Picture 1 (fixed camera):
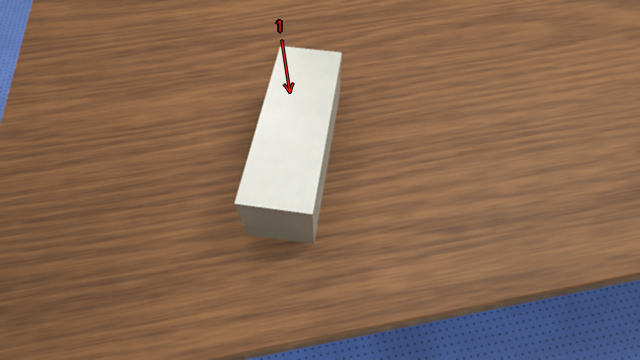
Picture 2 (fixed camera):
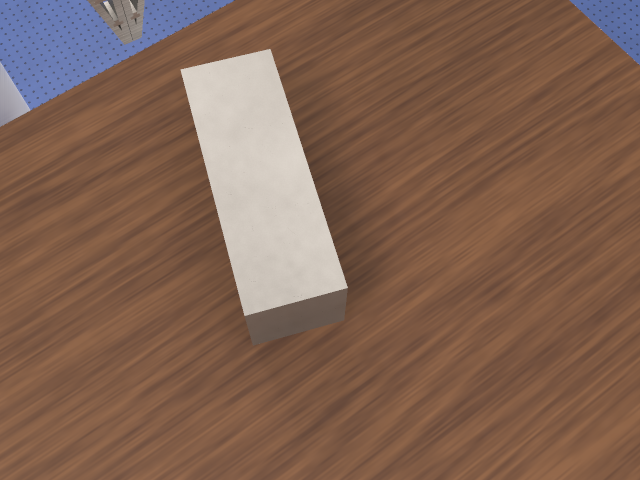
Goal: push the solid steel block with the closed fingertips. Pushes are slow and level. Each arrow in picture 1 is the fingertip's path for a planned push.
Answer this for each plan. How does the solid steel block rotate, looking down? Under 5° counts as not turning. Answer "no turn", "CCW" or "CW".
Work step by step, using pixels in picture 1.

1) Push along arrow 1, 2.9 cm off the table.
Center of mass: (296, 139)
Path: (281, 40) to (289, 92)
Looking along the push, its line passes 0.1 cm left of the center of mass.
That leaves almost no lever to turn it.
Answer: no turn
